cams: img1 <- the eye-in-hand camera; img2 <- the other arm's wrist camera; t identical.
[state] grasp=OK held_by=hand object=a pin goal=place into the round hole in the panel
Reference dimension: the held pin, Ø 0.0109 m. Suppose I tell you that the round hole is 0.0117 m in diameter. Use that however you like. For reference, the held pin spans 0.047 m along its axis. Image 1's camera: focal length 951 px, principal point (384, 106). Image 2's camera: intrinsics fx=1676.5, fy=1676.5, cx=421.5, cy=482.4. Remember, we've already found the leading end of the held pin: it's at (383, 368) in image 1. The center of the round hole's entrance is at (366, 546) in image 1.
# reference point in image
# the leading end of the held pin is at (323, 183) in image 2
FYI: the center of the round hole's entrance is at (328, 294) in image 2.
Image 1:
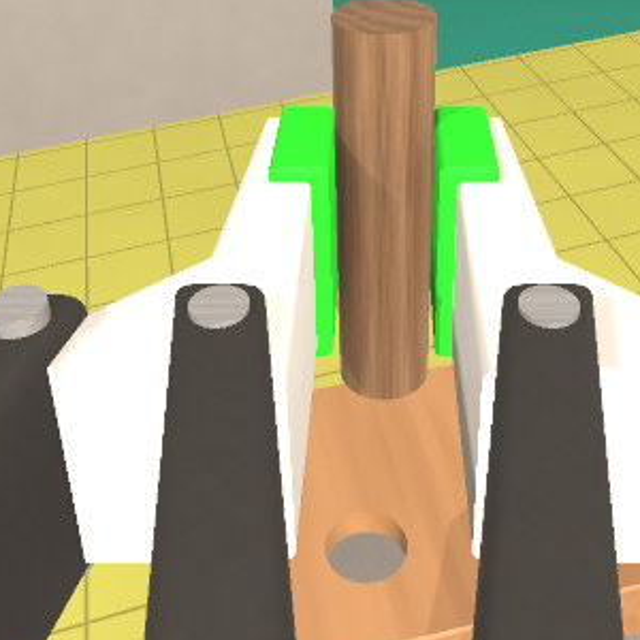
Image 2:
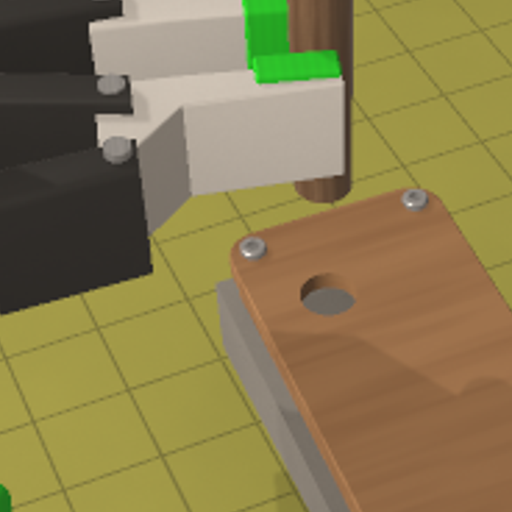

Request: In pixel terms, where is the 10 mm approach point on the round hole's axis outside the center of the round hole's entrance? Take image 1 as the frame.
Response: (365, 496)

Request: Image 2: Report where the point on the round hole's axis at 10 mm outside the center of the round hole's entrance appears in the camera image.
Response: (327, 259)

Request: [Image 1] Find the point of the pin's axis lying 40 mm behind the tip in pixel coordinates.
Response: (383, 76)

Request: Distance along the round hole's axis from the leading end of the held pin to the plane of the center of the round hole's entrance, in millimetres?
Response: 32.9 mm

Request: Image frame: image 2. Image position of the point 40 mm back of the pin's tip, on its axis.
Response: (320, 6)

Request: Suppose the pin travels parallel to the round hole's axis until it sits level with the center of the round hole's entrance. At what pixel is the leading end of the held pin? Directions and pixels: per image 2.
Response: (328, 303)

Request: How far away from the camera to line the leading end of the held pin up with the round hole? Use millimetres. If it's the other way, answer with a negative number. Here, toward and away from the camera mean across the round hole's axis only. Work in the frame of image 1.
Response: 0.4

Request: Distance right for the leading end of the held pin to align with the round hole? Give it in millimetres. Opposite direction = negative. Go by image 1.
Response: -2.5

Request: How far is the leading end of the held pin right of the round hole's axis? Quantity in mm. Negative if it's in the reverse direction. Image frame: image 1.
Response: 2.5

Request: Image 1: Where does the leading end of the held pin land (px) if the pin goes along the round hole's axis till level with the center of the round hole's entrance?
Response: (383, 548)

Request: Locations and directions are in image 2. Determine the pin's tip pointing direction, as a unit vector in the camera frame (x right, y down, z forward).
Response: [-0.03, 0.60, 0.80]

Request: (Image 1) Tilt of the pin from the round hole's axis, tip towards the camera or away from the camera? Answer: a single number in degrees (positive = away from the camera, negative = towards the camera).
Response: -1

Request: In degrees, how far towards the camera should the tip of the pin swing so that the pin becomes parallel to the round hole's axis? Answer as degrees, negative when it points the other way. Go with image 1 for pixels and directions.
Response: -1
